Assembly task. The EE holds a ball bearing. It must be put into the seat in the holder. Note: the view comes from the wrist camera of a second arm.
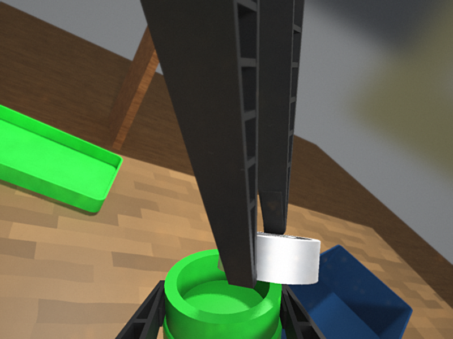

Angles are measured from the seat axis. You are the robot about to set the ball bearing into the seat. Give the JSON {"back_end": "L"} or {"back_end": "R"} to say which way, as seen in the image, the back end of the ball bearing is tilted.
{"back_end": "R"}
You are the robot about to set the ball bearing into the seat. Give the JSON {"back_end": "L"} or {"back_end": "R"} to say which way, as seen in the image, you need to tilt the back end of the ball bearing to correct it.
{"back_end": "L"}
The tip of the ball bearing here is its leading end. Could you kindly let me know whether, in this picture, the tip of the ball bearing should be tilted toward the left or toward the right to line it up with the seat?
The tip should be tilted toward the right.
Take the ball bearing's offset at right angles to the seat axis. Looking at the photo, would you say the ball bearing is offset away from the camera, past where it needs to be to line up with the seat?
No
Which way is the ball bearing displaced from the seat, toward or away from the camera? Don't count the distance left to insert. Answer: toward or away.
toward
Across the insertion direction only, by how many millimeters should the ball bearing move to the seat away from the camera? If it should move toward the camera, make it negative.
+6 mm
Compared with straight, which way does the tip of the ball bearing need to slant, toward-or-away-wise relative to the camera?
Away from the camera
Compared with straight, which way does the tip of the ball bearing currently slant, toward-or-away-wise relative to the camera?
Toward the camera
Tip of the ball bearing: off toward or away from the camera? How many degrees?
Toward, 27°
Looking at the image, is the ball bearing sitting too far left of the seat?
No
